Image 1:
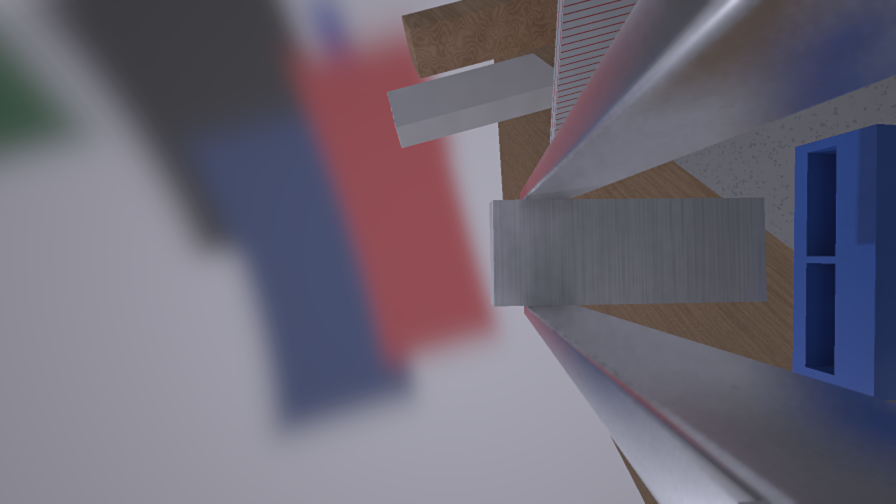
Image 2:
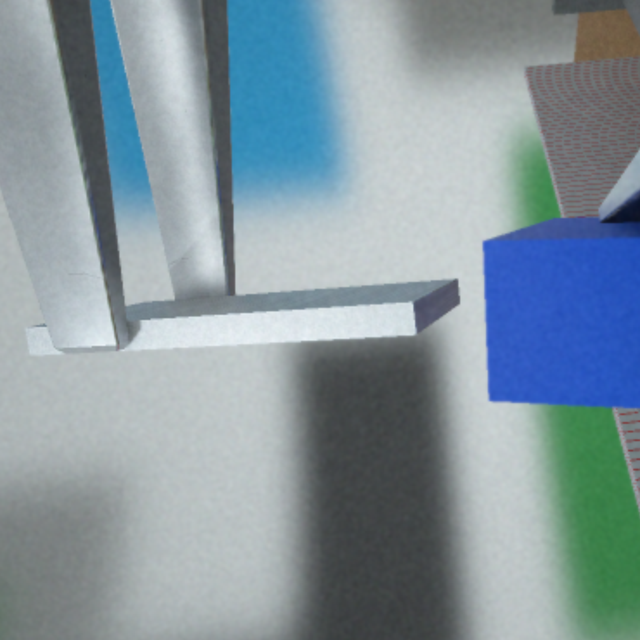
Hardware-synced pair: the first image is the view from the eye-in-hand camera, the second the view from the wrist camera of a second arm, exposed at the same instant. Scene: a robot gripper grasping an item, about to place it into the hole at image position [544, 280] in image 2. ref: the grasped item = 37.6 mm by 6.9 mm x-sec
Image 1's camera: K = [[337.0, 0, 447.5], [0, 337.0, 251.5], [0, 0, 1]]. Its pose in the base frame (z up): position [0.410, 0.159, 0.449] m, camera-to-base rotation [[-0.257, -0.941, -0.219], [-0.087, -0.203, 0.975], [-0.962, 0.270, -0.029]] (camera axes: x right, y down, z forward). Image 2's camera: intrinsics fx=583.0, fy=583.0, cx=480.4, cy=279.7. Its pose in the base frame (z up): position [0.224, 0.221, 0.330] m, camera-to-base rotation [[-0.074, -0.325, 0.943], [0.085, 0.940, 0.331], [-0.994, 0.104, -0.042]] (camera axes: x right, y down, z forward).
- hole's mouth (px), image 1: [821, 202]
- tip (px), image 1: [757, 249]
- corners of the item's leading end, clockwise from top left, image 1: [747, 200], [764, 197], [767, 301], [749, 299]
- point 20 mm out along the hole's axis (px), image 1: [771, 201]
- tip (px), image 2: [440, 303]
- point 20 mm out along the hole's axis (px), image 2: [469, 280]
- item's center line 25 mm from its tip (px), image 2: [343, 309]
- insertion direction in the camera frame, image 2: [0.97, 0.00, -0.24]
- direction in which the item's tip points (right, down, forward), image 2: [0.97, -0.07, -0.21]
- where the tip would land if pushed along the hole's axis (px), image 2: [534, 303]
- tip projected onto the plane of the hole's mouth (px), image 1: [811, 250]
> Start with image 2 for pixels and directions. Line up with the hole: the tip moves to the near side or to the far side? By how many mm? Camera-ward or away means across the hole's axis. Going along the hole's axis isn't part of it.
far side, 17.0 mm
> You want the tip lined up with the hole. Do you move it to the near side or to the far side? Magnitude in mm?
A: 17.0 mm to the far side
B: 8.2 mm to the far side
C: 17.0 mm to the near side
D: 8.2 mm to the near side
A
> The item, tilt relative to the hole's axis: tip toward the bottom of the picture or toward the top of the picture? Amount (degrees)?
up, 4°
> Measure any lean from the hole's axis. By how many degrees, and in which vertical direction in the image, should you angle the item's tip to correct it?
4° down
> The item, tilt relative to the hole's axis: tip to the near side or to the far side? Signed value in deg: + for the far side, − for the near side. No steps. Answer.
1
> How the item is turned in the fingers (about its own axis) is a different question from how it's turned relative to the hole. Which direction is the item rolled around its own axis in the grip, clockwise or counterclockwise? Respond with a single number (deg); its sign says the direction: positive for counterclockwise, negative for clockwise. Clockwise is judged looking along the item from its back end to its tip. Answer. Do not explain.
0
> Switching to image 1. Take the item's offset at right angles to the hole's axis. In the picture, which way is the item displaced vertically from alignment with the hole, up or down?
Down
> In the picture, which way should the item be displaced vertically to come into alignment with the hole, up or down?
Up
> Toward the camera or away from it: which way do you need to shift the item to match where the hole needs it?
Toward
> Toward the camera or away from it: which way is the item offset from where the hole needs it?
Away
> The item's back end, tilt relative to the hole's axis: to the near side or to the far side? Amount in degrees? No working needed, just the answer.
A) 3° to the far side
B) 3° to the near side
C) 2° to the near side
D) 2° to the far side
A
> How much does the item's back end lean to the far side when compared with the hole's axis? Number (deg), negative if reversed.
3
